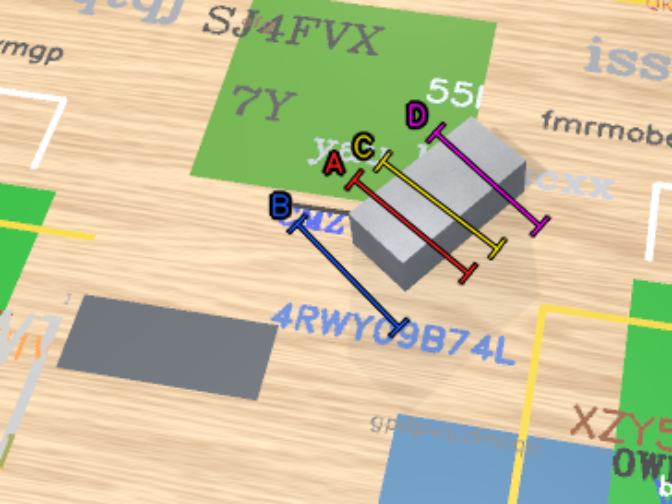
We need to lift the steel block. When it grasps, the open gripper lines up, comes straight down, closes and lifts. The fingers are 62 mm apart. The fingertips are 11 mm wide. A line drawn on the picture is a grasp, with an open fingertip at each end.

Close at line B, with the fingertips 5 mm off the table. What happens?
The fingers miss it, and close on air.
